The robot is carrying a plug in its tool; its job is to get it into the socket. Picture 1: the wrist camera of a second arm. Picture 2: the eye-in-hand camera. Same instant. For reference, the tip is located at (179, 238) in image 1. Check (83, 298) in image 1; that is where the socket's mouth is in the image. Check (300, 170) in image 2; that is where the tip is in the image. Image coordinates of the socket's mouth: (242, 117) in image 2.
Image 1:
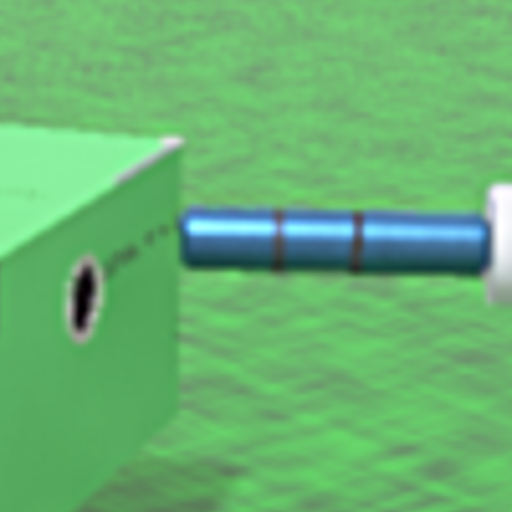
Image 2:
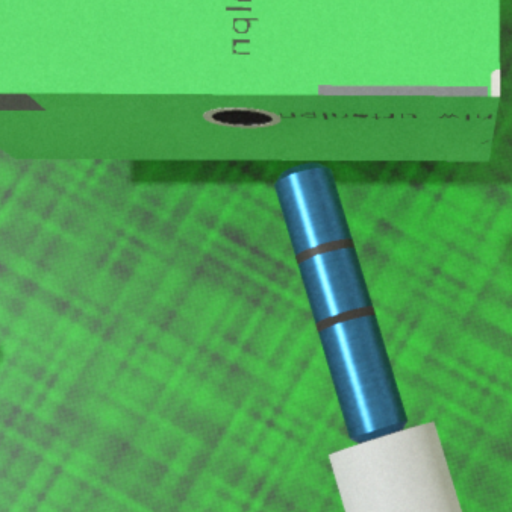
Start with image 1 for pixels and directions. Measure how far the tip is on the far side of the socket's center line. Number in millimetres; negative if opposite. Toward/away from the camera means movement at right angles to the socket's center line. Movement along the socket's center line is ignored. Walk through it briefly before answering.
Image 1: tip at (179, 238), socket at (83, 298)
Image 2: tip at (300, 170), socket at (242, 117)
Let g be the gap along the axis, d the offset away from image 1's camera, and s the offset downward in image 1
s ≈ -6.8 mm
In image 1 it looks 8.5 mm out along the axis: 0.94 g + 0.35 d + 0.01 s = 8.5
In image 2 it looks 6.3 mm across the axis (right is positive): 0.99 d - 0.13 s = 6.3
Solving: g = 7.1 mm, d = 5.5 mm
=> 5.5

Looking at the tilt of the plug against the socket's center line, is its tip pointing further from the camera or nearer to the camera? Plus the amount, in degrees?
nearer, 17°

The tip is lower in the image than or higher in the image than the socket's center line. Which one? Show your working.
Tip at (179, 238), socket at (83, 298)
Gap along the axis ≈ 7.1 mm
Pushed straight in, it lands at (110, 230)
Its miss has a component of 70.4 px toward the top of the picture
Scale that way ≈ 10.39 px/mm
Offset = 70.4 / 10.39 = 6.8 mm
=> higher

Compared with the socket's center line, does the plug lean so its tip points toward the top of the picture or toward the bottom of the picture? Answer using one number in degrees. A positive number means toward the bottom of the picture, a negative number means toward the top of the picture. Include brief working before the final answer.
Tip at (179, 238)
20 mm back along its center line: (386, 243)
If it were straight, that would be at (380, 259)
The difference has a component of 18.2 px toward the top of the picture
At about 10.49 px/mm, that's 18.2 / 10.49 = 1.7 mm
Its back end leans asin(1.7 / 20) = 5° that way, so its tip points toward the bottom of the picture
=> 5
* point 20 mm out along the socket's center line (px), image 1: (284, 322)
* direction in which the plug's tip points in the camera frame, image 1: [-1.00, -0.02, -0.01]
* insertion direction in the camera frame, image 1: [-0.95, -0.11, 0.28]
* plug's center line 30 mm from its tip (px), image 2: (381, 438)
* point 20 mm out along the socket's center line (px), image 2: (237, 294)
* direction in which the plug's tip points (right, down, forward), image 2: [-0.30, -0.94, 0.14]
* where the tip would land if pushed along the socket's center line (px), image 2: (301, 106)
